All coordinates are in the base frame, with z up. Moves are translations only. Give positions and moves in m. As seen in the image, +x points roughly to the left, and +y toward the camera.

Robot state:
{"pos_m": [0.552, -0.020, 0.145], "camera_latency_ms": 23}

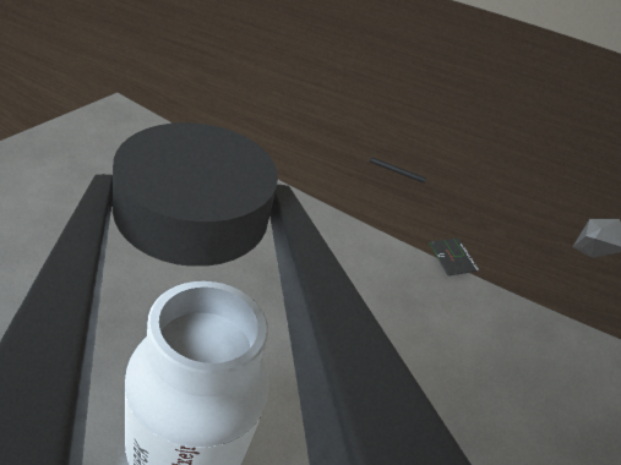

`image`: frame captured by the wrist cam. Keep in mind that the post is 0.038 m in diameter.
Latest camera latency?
23 ms
